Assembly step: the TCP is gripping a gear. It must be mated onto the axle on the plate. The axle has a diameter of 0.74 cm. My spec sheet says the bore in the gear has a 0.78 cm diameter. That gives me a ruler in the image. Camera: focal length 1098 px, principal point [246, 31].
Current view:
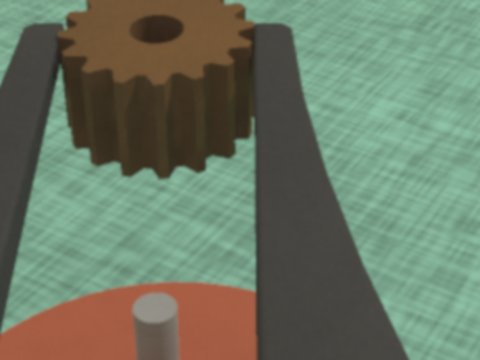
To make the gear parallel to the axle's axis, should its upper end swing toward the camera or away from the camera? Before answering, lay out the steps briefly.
If it were straight, the gear would be seen about 58° from end-on
It's seen about 54° from end-on
Its upper end leans 58 - 54 = 4° toward the camera, so its bottom points away from the camera
So: Away
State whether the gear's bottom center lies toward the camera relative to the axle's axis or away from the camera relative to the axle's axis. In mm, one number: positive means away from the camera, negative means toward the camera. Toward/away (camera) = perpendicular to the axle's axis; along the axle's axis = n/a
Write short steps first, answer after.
Bottom at [161, 119], axle at [155, 307]
Gap along the axis ≈ 37.6 mm
Pushed straight on, it lands at [170, 314]
Its miss has a component of 7.7 px toward the camera
Scale that way ≈ 4.15 px/mm
Offset = 7.7 / 4.15 = 1.9 mm
So: -1.9
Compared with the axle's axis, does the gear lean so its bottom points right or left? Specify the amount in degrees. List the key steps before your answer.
Bottom at [161, 119]
10 mm back along its center line: [158, 63]
If it were straight, that would be at [159, 60]
The difference has a component of 0.7 px left
At about 6.96 px/mm, that's 0.7 / 6.96 = 0.1 mm
Its upper end leans asin(0.1 / 10) = 1° that way, so its bottom points right
So: 1° right
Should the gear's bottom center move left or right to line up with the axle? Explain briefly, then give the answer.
Bottom at [161, 119], axle at [155, 307]
Gap along the axis ≈ 37.6 mm
Pushed straight on, it lands at [170, 314]
Its miss has a component of 15.5 px right
Scale that way ≈ 6.08 px/mm
Offset = 15.5 / 6.08 = 2.5 mm
So: Left
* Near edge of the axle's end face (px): [155, 323]
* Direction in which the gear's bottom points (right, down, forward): [0.01, 0.85, 0.53]
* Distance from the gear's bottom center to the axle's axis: 3.2 mm
